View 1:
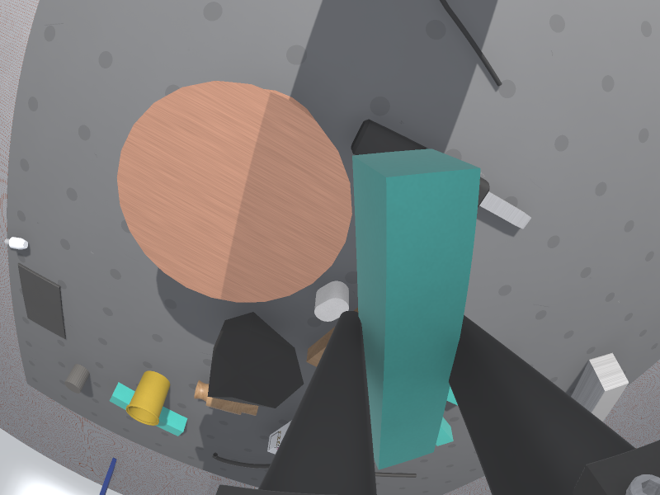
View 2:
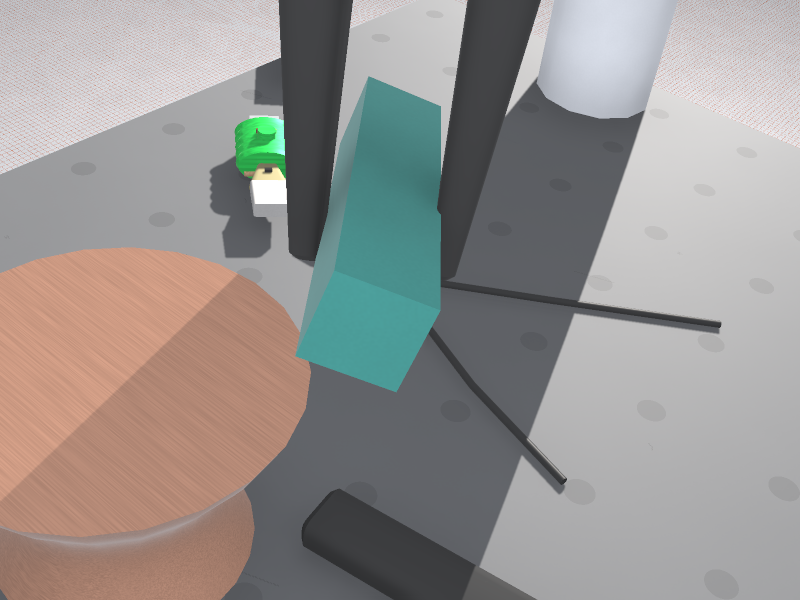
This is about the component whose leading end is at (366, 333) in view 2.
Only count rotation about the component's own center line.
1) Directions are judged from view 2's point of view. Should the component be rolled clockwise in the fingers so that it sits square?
No
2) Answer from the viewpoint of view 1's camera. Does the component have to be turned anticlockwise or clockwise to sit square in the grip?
Clockwise
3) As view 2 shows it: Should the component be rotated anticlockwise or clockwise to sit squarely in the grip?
Anticlockwise
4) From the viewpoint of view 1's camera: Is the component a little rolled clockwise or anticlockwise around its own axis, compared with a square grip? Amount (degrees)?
Anticlockwise, 16°
